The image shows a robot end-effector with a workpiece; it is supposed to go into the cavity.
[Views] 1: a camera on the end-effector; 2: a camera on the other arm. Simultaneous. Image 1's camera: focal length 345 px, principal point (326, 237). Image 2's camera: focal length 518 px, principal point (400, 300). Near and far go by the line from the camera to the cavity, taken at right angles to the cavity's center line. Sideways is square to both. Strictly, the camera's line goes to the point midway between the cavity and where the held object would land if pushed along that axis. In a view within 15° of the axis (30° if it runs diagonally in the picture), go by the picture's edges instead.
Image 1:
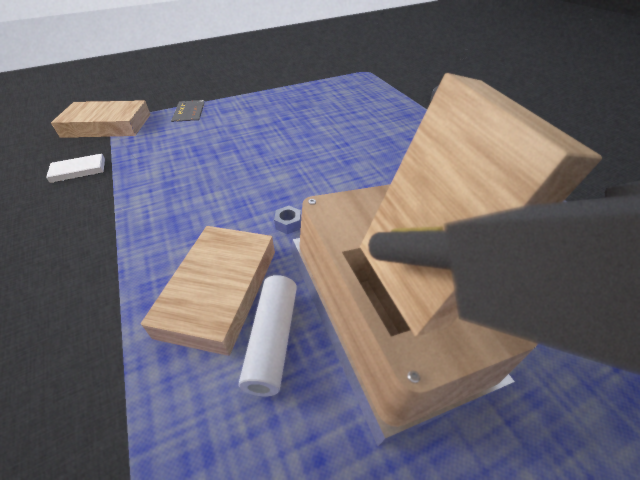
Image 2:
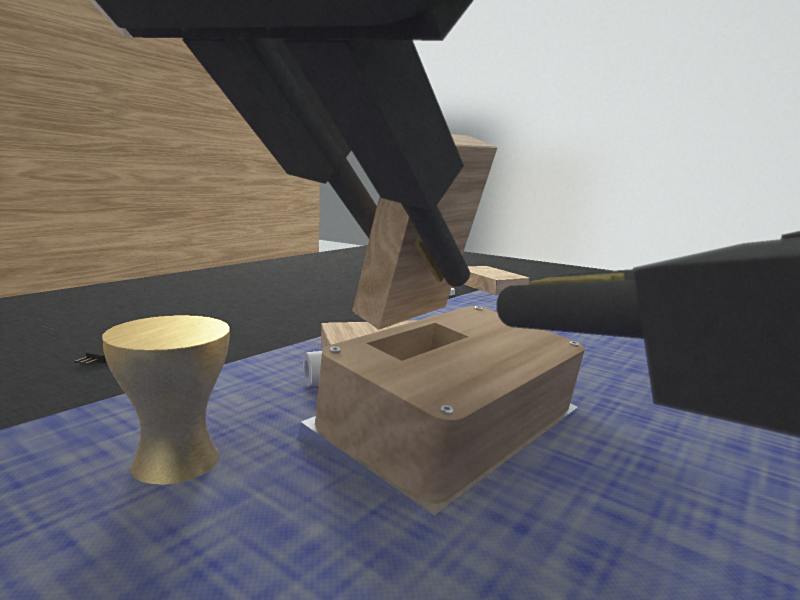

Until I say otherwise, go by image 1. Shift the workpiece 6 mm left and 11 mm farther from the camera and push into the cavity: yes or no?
No. Swing the workpiece's back end 9 deg left and 6 deg closer to the camera, pivoting on its tip. Then make that move, and guide it straight in.
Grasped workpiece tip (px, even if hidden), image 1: (399, 285)
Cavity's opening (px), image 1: (383, 284)
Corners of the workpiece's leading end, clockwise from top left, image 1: (361, 248), (388, 245), (444, 328), (415, 336)
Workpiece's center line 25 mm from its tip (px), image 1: (432, 236)
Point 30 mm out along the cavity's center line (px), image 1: (401, 231)
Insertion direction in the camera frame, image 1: [-0.10, 0.73, 0.67]
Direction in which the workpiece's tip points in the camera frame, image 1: [-0.28, 0.72, 0.63]
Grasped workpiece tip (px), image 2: (401, 309)
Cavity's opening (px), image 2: (420, 339)
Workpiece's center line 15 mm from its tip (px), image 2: (410, 276)
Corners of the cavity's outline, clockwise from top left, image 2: (365, 343), (435, 322), (469, 336), (401, 361)
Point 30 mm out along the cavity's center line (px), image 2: (431, 270)
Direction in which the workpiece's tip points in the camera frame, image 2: [-0.24, 0.86, 0.44]
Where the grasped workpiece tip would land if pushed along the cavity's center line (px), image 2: (396, 342)
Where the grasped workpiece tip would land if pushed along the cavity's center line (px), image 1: (390, 308)
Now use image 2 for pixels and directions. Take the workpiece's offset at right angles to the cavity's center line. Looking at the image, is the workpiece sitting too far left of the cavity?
Yes
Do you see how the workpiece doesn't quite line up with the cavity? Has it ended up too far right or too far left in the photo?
It's ended up too far left.
